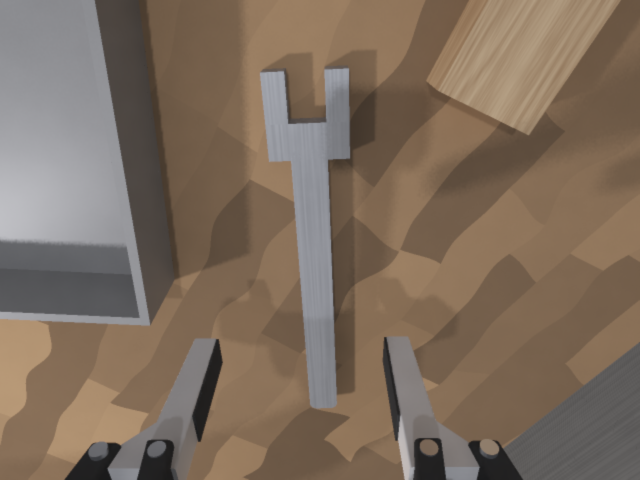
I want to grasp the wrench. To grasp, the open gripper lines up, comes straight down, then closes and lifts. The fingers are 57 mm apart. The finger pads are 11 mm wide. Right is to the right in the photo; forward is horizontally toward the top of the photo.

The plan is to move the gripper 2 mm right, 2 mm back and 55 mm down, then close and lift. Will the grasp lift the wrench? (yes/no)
no

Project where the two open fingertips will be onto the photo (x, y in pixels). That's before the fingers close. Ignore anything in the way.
(250, 269) and (373, 268)

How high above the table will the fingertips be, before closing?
15 mm

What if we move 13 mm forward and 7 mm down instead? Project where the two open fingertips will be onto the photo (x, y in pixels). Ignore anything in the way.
(220, 308) and (383, 306)

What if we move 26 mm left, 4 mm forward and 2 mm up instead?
(144, 346) and (309, 344)
